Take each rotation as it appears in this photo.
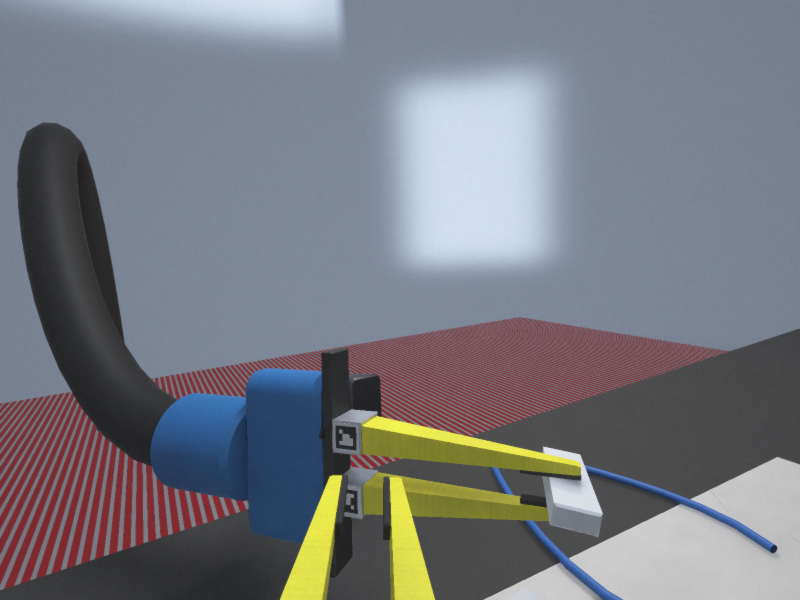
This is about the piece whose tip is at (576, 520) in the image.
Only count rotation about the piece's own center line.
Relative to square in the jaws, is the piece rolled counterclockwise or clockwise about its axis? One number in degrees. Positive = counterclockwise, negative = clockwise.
-9
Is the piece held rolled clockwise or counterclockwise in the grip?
clockwise
